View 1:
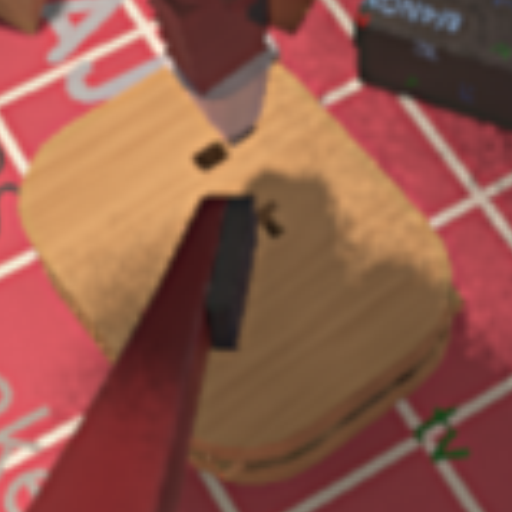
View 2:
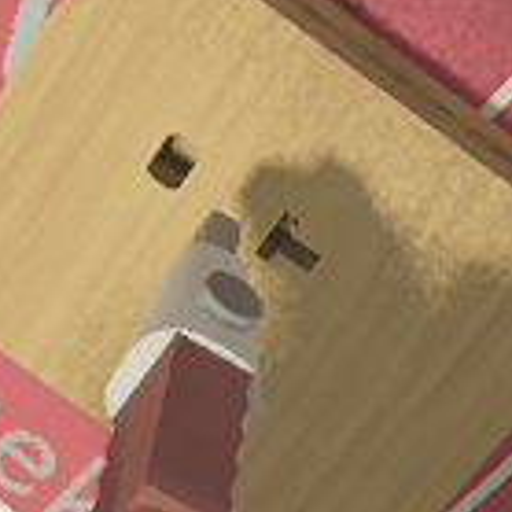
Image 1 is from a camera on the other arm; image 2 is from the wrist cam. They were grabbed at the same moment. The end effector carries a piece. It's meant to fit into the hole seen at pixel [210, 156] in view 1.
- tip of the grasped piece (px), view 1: (238,131)
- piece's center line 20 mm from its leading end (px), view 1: (222,65)
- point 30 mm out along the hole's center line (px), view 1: (175,15)
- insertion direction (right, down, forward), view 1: [0.01, 0.49, 0.87]
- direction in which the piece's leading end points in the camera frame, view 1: [-0.02, 0.28, 0.96]
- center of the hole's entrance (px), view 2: (173,162)
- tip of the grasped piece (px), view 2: (216,234)
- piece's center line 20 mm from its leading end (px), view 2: (189,364)
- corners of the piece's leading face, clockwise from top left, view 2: (214,206), (244,224), (217,261), (187,243)
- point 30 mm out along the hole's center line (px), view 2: (87,275)
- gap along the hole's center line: 1.20 cm
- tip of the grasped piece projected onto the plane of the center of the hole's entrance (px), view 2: (243,190)
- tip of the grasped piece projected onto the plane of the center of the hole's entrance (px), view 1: (249,181)
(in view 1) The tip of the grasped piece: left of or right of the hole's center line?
right
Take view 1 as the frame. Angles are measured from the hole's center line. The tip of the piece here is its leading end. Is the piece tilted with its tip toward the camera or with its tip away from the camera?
It's tilted 12.6° with its tip away from the camera.
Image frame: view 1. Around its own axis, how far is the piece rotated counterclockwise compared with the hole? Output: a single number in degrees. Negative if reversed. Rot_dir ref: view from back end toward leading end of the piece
0.5
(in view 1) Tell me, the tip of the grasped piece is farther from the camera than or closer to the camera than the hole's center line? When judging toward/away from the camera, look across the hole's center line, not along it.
closer
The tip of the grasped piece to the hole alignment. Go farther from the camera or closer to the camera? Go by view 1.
farther
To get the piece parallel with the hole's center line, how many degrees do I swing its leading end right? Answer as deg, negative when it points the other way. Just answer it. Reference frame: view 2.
5.9
